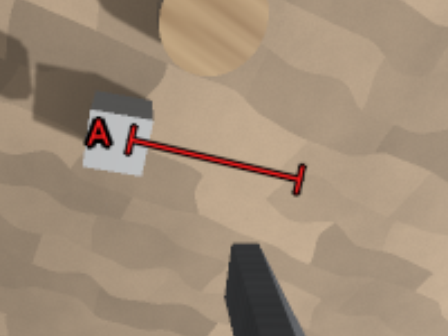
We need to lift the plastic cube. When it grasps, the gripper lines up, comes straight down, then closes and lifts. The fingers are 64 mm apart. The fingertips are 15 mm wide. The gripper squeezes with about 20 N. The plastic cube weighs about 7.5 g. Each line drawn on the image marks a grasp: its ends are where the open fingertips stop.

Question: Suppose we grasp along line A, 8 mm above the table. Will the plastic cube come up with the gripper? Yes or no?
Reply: No
